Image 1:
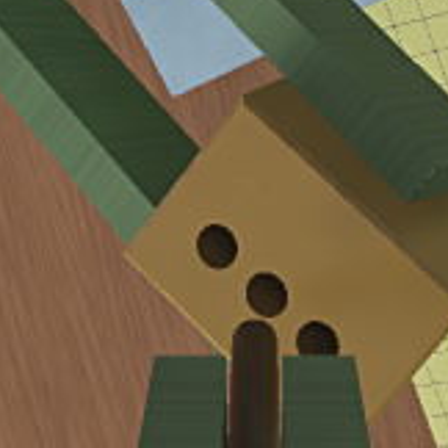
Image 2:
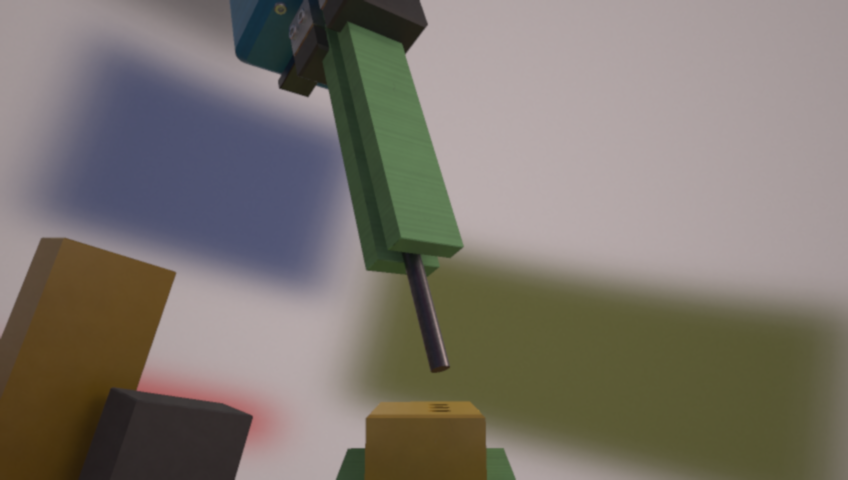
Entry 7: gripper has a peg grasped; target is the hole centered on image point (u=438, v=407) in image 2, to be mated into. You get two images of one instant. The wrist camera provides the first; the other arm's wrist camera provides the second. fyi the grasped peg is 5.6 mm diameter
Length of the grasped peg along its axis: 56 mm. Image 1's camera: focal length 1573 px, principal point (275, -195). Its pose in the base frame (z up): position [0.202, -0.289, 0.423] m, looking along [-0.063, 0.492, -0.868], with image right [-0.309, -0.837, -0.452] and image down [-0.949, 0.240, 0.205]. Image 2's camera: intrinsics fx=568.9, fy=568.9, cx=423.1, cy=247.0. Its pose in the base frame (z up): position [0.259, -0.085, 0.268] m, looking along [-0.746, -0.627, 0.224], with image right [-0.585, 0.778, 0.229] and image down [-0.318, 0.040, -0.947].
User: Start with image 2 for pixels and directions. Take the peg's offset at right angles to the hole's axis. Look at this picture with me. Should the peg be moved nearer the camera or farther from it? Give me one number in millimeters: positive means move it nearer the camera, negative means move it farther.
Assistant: +3.5 mm

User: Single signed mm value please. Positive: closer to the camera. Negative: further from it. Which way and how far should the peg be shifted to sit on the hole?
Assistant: 3.5

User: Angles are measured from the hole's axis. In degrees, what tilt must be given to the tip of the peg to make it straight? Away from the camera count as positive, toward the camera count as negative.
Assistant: +17°

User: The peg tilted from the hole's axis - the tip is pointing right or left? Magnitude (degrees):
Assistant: Right, 14°
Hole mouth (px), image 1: (266, 294)
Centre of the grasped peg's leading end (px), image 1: (254, 341)
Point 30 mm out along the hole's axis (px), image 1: (165, 372)
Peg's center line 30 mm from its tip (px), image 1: (254, 441)
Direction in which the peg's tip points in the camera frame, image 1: [-0.01, 0.00, 1.00]
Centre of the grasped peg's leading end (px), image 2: (440, 369)
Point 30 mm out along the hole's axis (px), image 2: (438, 295)
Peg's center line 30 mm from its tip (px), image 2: (416, 273)
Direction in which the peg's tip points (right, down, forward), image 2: [0.23, 0.86, -0.46]
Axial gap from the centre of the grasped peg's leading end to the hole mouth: 9.9 mm
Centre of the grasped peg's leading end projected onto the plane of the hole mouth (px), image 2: (440, 406)
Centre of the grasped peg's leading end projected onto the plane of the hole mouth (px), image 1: (283, 317)

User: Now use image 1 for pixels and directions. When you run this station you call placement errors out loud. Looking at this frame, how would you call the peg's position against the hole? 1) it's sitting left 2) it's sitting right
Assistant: 2

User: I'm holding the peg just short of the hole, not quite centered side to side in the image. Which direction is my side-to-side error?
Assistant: Rightward.
